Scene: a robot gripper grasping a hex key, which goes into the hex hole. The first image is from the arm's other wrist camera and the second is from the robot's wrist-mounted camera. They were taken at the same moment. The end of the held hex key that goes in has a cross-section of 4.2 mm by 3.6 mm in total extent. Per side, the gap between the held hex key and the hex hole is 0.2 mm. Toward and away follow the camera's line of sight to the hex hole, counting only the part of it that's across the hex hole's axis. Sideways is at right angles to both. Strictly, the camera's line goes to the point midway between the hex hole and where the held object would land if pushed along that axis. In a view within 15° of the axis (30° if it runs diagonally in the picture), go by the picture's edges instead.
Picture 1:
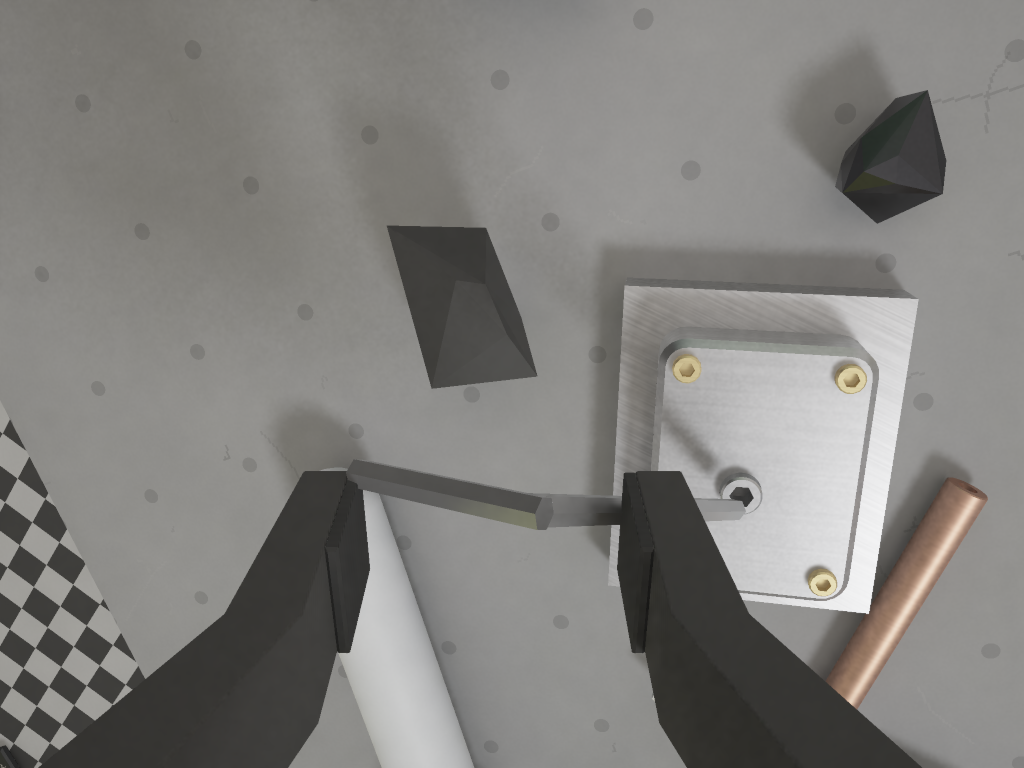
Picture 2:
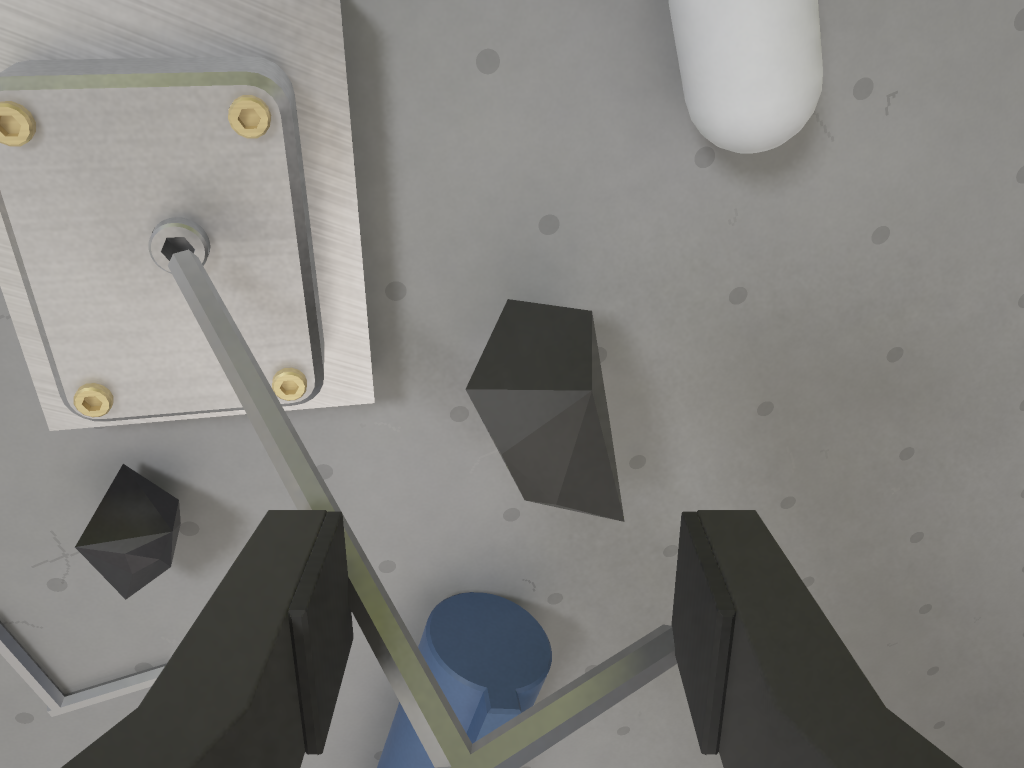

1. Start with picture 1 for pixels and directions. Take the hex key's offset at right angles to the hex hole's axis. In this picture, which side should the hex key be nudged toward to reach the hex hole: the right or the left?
It should be nudged toward the right.
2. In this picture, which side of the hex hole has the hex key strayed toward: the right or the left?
It has strayed toward the left.
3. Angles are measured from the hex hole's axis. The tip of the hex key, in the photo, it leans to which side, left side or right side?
right
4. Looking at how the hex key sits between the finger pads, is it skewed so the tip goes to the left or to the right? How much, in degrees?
right, 32°
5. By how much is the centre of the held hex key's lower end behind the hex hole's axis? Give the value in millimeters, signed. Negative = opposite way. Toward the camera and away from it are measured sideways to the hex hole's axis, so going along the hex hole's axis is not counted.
0.2
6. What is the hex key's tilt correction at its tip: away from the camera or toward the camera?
The tip needs 27° toward the camera.
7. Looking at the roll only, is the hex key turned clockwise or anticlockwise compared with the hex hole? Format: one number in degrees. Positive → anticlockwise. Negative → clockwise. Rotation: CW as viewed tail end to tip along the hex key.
0
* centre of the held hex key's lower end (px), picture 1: (735, 509)
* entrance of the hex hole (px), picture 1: (741, 496)
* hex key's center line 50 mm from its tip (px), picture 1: (626, 510)
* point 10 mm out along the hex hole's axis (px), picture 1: (745, 518)
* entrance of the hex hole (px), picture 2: (178, 250)
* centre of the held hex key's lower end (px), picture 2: (182, 260)
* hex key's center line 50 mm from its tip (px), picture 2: (341, 550)
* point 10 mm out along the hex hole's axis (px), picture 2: (166, 279)
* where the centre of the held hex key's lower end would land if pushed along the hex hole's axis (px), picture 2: (187, 246)
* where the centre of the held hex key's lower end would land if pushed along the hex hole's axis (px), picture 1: (733, 498)
